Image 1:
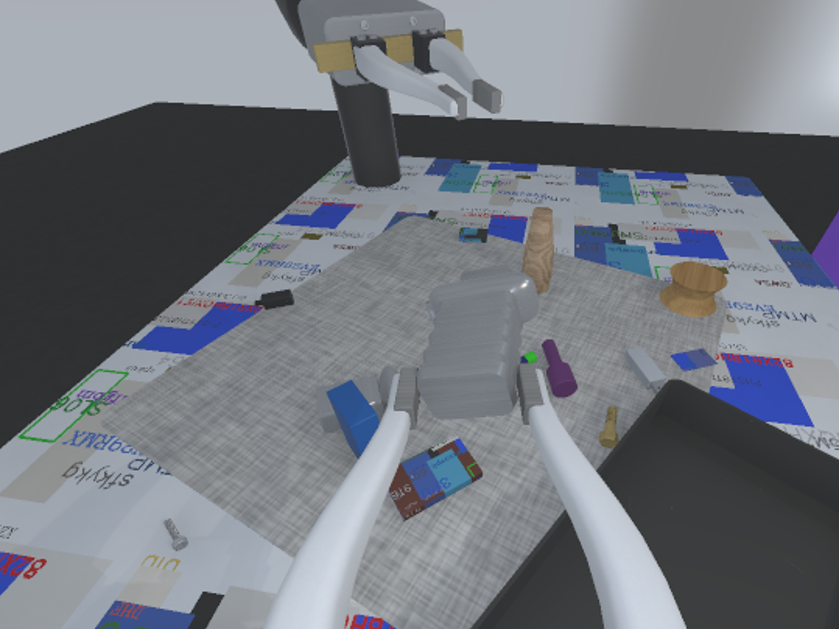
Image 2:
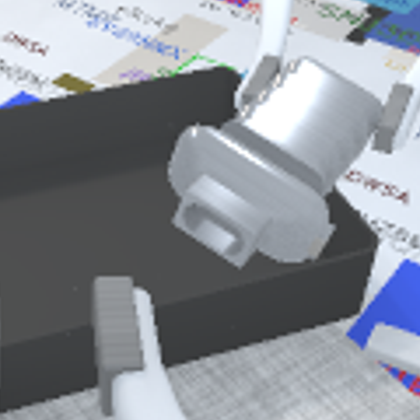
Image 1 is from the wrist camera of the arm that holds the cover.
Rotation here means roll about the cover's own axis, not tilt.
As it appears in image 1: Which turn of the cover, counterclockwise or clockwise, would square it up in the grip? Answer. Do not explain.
Clockwise
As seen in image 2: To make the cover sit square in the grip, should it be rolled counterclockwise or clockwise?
Counterclockwise
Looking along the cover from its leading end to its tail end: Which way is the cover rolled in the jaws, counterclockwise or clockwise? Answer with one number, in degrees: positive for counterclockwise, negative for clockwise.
-15
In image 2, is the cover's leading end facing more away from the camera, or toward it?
Toward
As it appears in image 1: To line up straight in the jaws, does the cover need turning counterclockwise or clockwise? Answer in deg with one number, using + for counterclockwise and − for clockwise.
-15
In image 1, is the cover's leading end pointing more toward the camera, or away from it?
Away
